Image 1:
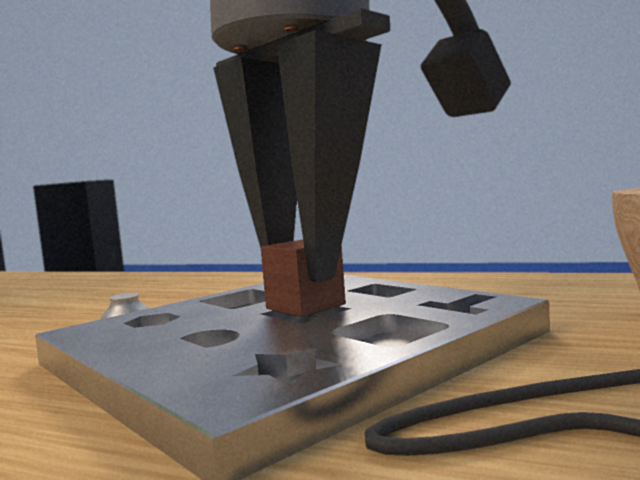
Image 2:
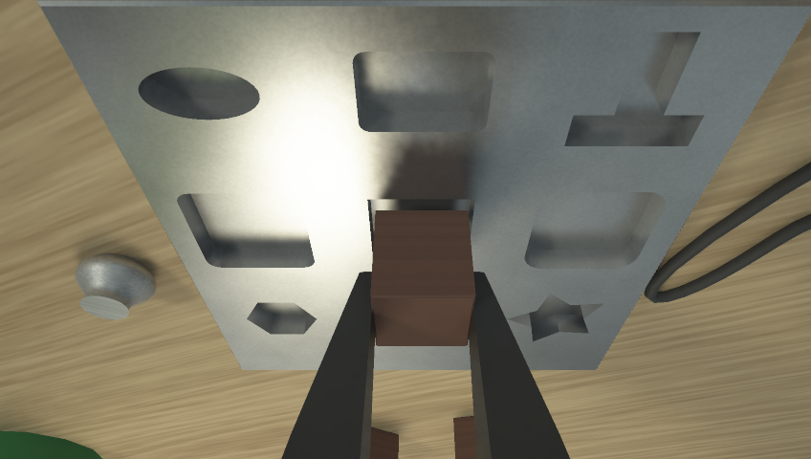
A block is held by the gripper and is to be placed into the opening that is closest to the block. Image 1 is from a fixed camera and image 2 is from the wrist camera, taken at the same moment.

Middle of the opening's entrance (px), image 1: (305, 311)
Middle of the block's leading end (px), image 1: (305, 307)
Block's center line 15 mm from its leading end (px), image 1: (302, 272)
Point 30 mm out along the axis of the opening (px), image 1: (299, 241)
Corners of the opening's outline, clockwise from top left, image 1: (258, 314), (309, 300), (352, 308), (300, 323)
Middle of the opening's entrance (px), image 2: (420, 233)
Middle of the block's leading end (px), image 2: (421, 237)
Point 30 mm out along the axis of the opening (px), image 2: (421, 328)
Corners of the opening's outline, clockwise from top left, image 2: (367, 199), (475, 199), (466, 263), (373, 263)
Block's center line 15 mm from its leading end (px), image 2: (421, 282)
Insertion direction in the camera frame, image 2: [0.00, -0.77, 0.64]
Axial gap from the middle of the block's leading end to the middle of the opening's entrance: 2 mm
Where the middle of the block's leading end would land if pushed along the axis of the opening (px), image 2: (421, 233)
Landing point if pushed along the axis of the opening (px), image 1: (306, 311)

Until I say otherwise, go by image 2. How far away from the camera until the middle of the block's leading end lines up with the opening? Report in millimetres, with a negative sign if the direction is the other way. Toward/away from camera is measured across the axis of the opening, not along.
0
